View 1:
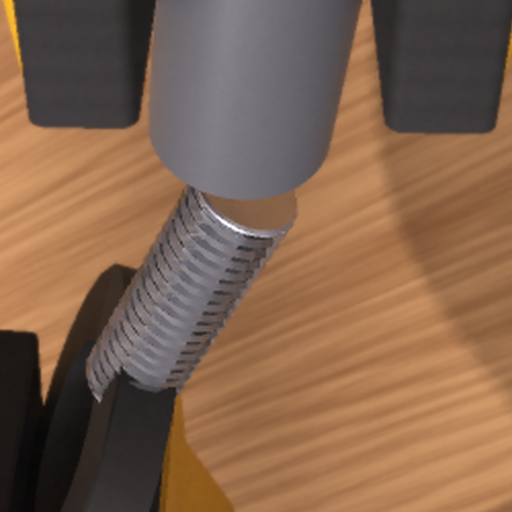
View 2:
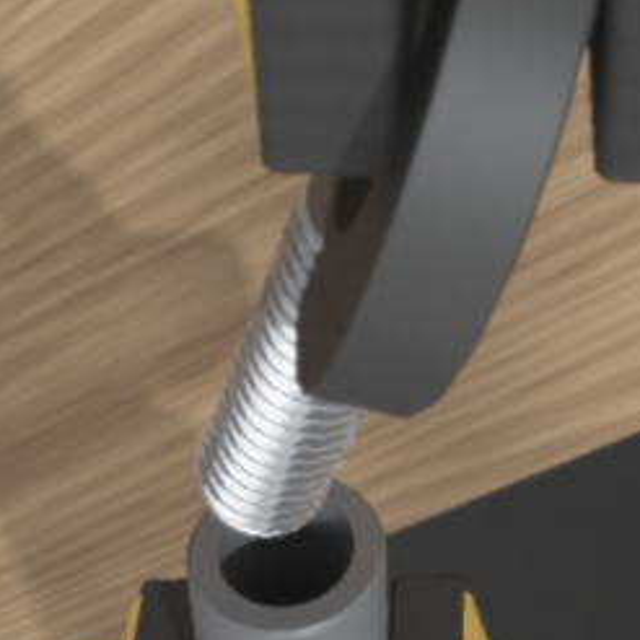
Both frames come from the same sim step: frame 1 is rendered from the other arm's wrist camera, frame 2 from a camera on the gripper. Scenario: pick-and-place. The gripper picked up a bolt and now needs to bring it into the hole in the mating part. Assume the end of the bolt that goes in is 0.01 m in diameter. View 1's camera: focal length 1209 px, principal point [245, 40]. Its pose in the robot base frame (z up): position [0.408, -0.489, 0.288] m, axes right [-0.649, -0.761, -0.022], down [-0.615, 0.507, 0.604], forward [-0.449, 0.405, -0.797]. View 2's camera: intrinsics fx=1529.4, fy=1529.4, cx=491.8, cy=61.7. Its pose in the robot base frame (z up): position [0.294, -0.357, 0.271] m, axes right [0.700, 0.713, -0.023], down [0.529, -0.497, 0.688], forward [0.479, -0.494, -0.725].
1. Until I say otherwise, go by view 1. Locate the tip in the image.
[249, 188]
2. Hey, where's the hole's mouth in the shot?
[239, 129]
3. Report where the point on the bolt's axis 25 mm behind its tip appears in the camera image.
[149, 348]
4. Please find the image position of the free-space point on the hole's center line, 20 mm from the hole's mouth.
[220, 267]
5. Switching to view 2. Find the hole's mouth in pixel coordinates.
[286, 547]
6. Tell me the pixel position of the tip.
[260, 478]
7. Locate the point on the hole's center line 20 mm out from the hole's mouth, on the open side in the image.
[272, 364]
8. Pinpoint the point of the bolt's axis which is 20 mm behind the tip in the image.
[332, 314]
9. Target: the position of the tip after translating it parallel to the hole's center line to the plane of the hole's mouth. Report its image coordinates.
[266, 546]
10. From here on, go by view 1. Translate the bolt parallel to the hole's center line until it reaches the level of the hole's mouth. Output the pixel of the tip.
[258, 129]
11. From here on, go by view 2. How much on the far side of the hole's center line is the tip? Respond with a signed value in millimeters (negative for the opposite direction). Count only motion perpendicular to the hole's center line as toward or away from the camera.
0
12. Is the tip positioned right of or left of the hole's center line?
Left
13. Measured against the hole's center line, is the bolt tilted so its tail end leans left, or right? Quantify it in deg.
16° right
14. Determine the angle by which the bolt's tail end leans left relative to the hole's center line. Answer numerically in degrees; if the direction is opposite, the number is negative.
-16
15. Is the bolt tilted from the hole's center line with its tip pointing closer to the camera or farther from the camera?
Farther
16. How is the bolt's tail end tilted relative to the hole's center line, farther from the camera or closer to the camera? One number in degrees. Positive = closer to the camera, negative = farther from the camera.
9
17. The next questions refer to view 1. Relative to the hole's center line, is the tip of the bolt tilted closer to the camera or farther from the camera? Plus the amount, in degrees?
7° farther
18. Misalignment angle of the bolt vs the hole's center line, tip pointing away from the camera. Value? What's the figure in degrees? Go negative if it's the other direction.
7
